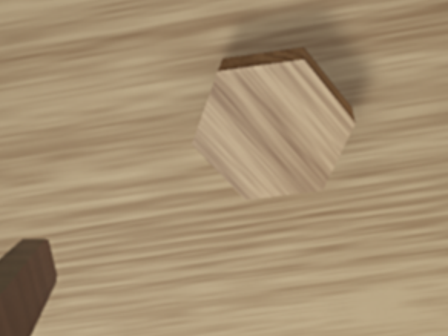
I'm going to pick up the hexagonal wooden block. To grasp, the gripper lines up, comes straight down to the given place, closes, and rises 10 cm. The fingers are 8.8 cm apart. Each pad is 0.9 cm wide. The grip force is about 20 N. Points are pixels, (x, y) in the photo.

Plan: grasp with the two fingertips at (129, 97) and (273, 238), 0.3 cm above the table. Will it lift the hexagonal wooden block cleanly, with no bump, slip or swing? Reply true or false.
false
